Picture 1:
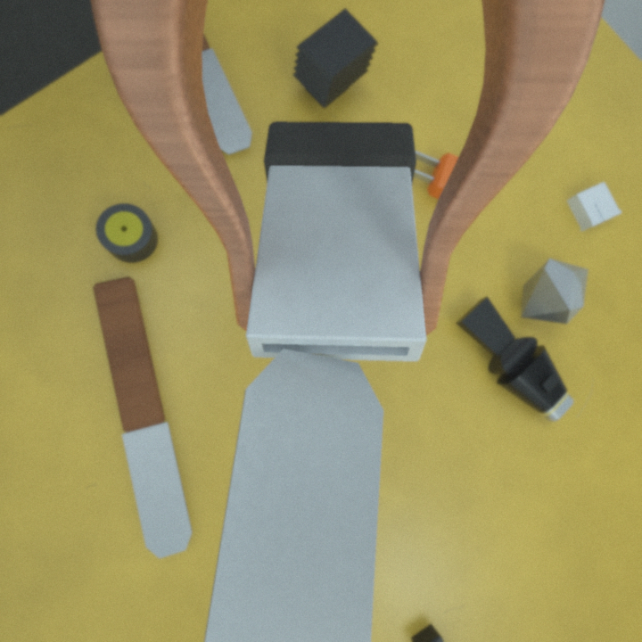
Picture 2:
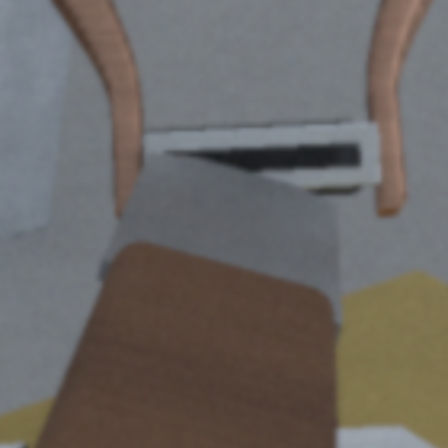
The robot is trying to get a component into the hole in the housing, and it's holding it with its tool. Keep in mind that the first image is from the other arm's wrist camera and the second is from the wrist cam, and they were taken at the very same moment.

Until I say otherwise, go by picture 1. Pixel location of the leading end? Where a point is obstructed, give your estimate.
[320, 356]

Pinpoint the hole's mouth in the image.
[335, 349]

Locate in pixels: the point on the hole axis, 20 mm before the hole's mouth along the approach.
[332, 464]

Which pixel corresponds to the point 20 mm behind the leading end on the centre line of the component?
[308, 472]

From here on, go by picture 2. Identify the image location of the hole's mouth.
[262, 159]

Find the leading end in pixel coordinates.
[243, 174]

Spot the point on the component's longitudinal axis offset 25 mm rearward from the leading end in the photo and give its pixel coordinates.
[236, 212]

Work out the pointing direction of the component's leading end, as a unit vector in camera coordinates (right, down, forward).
[-0.03, -0.17, 0.98]

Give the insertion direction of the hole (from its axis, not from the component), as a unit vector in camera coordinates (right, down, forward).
[-0.09, 0.01, 1.00]

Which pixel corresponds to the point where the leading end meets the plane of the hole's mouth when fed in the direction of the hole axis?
[243, 174]

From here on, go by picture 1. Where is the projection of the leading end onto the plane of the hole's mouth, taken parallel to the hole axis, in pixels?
[320, 354]

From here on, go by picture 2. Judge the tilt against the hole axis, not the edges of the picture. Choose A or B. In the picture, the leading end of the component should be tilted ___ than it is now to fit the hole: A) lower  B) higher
A

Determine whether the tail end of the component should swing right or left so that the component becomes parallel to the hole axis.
Right

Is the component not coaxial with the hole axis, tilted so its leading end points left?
No

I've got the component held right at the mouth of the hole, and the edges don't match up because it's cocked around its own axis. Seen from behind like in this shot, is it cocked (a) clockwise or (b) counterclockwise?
a

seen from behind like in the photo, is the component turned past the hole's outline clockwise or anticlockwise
clockwise

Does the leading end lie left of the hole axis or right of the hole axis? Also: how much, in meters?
0.0025 m left

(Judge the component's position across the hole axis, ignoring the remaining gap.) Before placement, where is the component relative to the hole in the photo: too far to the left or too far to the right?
It's too far to the left.

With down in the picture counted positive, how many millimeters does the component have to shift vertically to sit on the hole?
-2.0 mm

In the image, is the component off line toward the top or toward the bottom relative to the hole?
Toward the bottom
